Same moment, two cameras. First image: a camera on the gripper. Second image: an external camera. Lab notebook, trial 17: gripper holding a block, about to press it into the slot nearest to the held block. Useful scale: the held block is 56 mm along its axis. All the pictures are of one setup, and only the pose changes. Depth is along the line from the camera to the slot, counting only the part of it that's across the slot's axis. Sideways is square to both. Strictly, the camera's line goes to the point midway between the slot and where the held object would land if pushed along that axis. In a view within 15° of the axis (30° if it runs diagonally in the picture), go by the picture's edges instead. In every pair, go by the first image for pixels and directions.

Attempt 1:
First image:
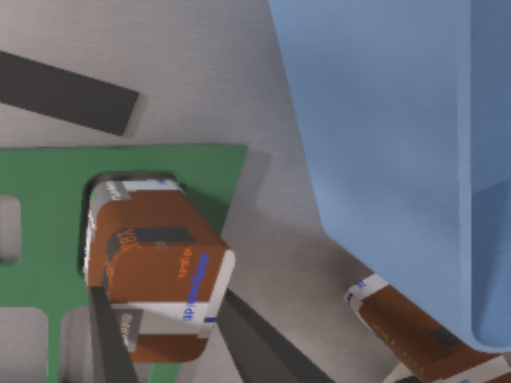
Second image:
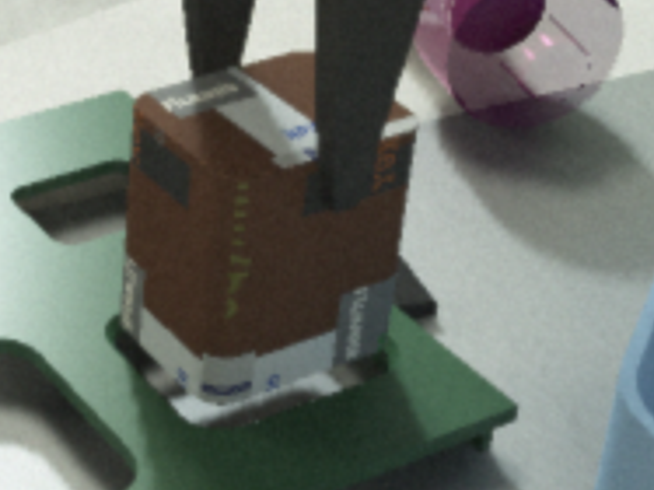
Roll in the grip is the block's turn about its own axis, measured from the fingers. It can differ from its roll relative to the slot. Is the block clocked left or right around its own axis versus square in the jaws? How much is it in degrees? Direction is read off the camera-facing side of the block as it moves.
0°
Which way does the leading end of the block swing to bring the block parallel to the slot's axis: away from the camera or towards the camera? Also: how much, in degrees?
0°
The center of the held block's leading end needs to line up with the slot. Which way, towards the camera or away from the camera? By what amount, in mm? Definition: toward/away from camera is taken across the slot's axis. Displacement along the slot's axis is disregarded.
0.0 mm

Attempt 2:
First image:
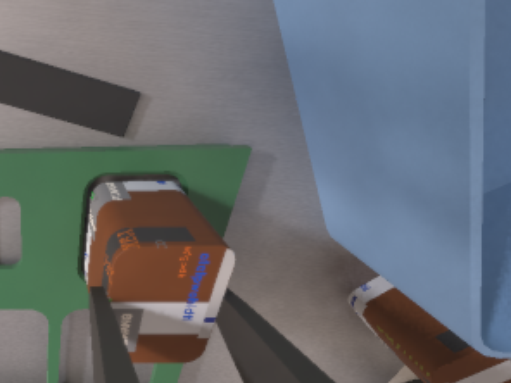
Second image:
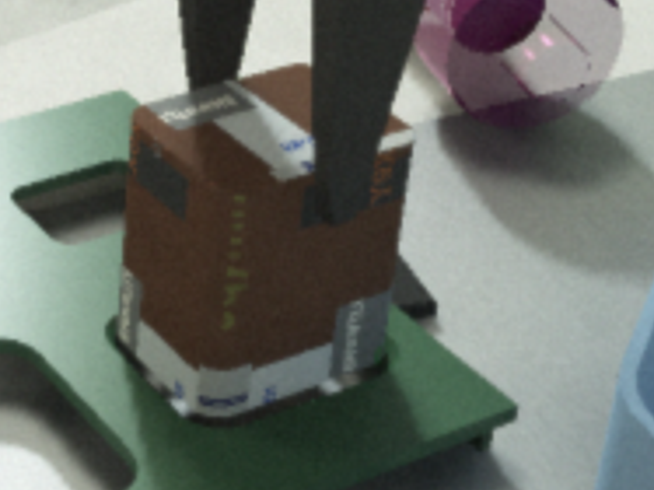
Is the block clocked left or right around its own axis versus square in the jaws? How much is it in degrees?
0°
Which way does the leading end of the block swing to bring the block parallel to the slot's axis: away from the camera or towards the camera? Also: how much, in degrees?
0°
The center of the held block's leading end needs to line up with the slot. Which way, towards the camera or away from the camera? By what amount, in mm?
0.7 mm towards

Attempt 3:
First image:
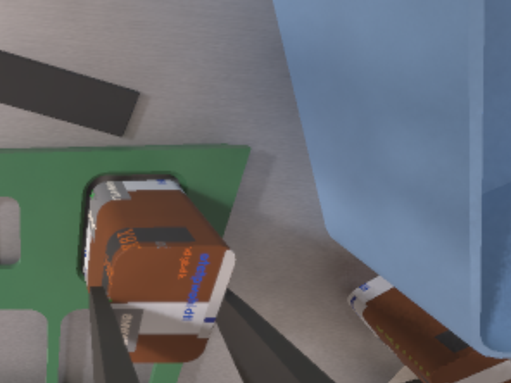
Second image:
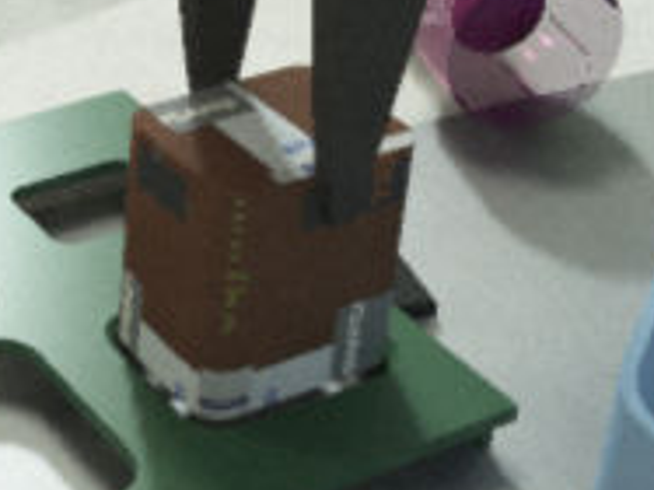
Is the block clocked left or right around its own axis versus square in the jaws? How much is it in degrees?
0°
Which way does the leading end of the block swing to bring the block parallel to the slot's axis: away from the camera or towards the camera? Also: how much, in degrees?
0°
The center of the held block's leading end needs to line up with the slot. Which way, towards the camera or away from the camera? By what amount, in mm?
0.8 mm towards

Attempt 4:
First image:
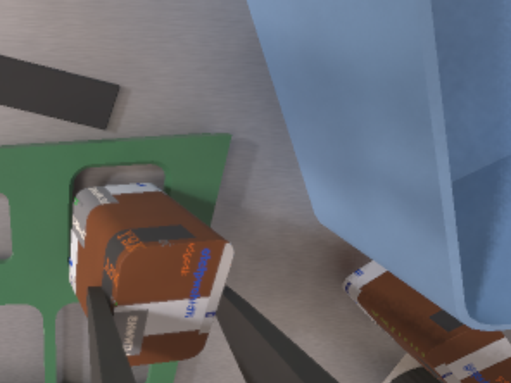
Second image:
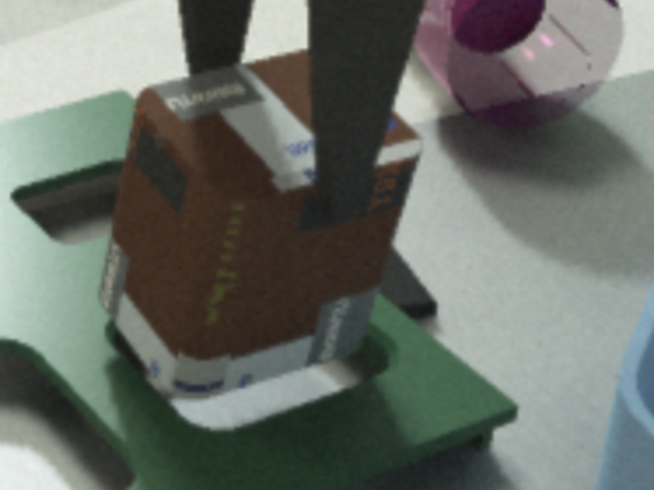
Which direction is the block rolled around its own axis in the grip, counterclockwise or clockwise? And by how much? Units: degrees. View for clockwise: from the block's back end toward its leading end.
0°
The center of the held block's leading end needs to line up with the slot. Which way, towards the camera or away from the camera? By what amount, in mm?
2.7 mm towards

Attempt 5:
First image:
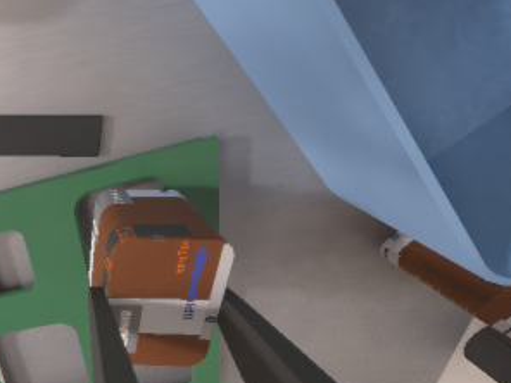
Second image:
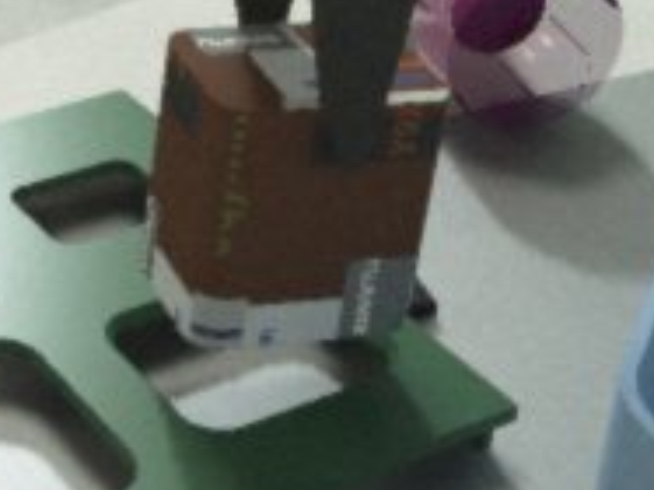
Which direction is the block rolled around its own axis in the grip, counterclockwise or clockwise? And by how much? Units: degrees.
0°
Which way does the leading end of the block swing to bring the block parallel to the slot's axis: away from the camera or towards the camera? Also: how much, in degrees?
4° towards
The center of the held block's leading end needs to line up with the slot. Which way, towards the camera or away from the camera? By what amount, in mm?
2.7 mm away

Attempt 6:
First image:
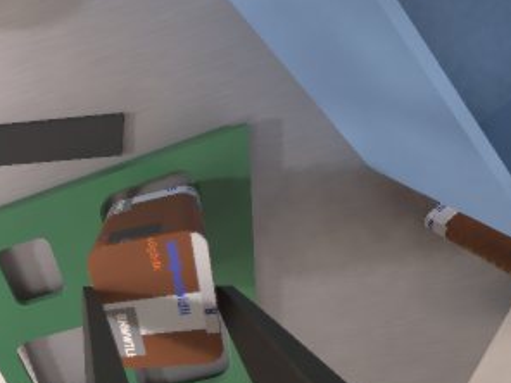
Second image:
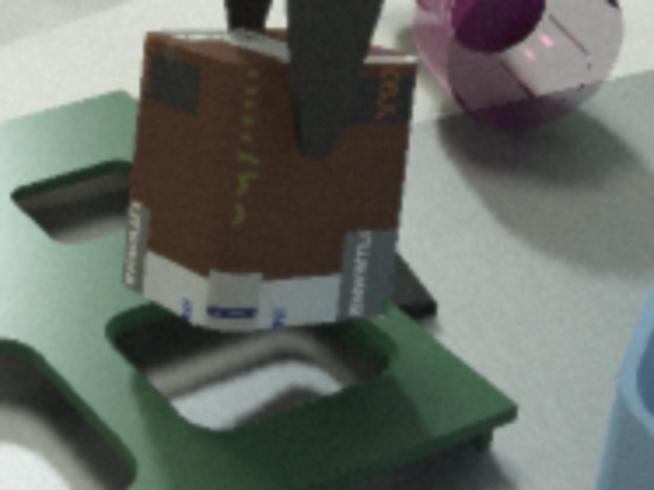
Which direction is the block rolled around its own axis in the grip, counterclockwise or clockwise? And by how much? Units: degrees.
18° counterclockwise
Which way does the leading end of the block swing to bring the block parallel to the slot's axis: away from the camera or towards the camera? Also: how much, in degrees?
16° towards
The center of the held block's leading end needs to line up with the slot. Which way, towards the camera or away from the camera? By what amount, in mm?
0.7 mm away
